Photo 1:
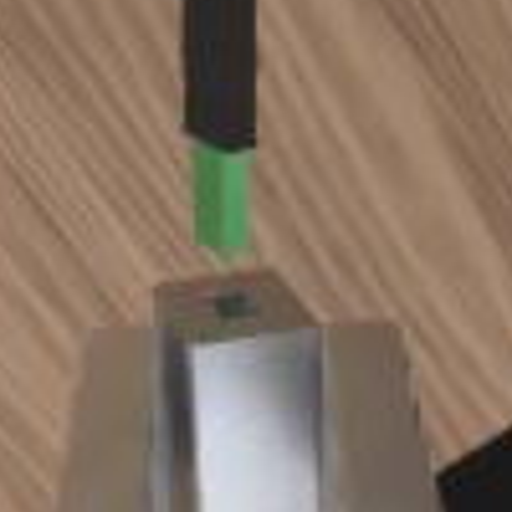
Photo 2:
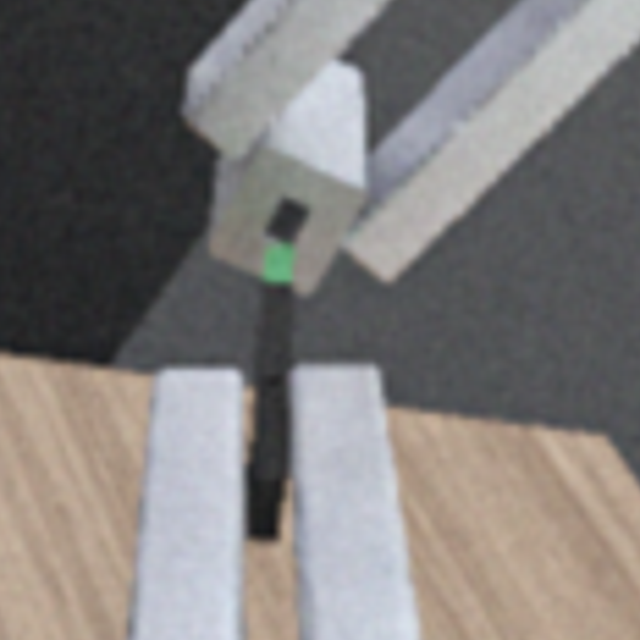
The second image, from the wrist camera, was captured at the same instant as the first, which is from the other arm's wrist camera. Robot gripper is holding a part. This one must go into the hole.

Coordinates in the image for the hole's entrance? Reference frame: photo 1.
(232, 304)

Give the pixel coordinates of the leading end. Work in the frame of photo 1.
(221, 245)

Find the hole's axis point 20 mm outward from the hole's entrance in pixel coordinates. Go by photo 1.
(226, 164)

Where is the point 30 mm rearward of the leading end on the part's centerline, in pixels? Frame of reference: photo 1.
(218, 24)

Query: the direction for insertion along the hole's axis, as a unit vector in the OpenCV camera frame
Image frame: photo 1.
[0.03, 0.87, 0.49]

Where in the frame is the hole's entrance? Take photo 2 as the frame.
(286, 222)

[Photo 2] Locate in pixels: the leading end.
(278, 264)

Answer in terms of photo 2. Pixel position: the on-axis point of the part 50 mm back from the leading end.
(268, 447)

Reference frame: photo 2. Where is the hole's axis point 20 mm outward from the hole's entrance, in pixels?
(284, 288)

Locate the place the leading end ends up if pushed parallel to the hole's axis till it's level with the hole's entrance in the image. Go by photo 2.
(279, 240)

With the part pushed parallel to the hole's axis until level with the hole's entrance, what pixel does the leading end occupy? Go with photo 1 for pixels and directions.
(223, 295)

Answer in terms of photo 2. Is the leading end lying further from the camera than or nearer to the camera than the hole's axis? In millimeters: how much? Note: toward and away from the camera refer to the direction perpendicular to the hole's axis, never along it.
further, 3.3 mm

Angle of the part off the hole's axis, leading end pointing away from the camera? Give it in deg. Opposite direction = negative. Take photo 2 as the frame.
+3

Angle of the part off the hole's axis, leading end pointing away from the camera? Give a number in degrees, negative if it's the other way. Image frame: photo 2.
+3

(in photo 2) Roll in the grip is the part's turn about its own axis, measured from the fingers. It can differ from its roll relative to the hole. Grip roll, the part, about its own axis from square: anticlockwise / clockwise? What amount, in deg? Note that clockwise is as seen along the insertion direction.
Unclear from this view: probably between 29 degrees clockwise and 4 degrees anticlockwise. I'd look again from closer, or from another side.

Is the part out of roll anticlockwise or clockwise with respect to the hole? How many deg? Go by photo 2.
Can't tell exactly from this view: probably between 4 degrees anticlockwise and 37 degrees anticlockwise. A closer look or another angle would help.
